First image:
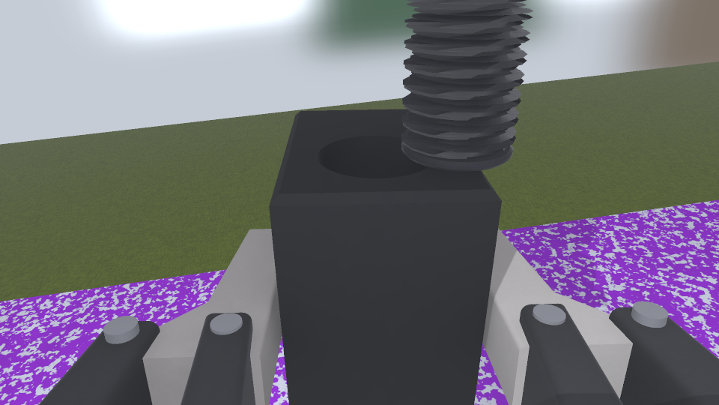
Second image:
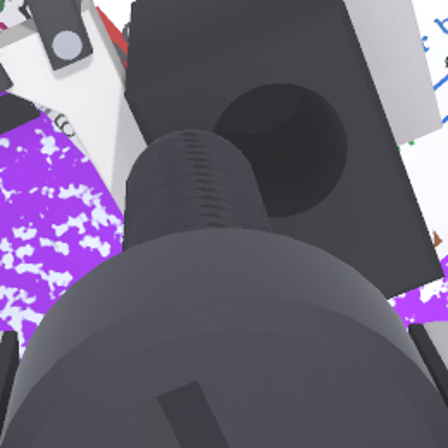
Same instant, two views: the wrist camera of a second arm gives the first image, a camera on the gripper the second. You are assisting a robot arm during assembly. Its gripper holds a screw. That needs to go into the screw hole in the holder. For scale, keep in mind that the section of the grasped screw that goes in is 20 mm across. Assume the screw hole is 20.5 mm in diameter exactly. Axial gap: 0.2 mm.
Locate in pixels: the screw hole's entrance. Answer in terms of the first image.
[375, 154]
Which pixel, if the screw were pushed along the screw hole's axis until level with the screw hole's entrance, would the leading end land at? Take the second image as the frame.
[190, 191]
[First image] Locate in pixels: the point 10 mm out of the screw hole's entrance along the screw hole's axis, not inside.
[376, 98]
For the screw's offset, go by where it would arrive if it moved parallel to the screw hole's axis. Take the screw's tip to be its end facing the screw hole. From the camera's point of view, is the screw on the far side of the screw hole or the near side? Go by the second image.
The far side
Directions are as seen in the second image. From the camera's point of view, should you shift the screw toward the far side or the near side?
The near side
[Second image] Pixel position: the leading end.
[190, 191]
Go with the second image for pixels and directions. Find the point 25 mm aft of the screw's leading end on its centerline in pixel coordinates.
[198, 252]
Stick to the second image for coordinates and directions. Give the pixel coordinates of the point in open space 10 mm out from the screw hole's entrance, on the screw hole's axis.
[286, 171]
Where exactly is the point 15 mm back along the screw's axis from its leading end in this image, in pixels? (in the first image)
[463, 65]
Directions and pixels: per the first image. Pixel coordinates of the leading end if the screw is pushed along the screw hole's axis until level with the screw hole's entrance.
[455, 152]
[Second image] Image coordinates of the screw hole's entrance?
[278, 151]
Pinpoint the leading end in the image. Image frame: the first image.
[455, 151]
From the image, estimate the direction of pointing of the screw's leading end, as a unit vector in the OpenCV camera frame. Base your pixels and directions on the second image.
[-0.05, -0.37, 0.93]
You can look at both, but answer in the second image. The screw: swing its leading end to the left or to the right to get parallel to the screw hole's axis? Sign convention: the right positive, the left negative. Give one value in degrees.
0
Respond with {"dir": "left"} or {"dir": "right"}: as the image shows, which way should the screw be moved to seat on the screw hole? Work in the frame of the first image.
{"dir": "left"}
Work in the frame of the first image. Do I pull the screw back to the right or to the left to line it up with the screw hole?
left
